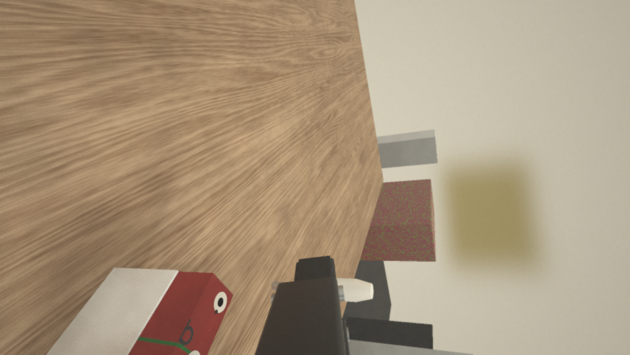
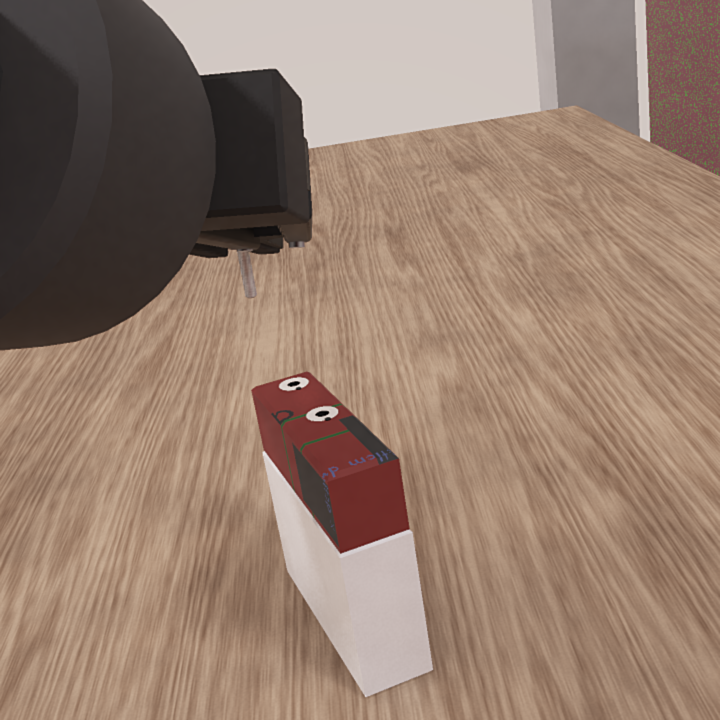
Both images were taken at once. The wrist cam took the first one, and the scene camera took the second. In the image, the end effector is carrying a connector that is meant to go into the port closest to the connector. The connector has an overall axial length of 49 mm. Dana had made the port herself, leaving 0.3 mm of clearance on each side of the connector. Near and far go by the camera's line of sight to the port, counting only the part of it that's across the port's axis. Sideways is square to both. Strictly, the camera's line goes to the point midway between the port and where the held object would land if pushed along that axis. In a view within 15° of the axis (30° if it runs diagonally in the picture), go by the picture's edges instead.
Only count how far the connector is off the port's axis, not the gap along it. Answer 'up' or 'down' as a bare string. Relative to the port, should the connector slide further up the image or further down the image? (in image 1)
down
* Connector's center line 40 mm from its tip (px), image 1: (351,290)
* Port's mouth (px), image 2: (293,384)
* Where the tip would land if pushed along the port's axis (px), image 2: (268,382)
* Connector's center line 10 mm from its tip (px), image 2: (246,268)
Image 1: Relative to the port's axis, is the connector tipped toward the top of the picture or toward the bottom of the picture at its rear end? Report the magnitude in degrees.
0 degrees
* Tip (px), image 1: (272,285)
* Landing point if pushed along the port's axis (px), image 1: (220,282)
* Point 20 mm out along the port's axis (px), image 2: (283,330)
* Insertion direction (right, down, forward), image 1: [-0.92, 0.09, 0.37]
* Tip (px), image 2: (251,297)
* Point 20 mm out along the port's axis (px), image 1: (252,304)
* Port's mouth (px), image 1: (220,302)
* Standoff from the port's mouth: 32.0 mm
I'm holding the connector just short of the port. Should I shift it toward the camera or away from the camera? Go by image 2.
I should shift it toward the camera.
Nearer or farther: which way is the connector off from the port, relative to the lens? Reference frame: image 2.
Farther
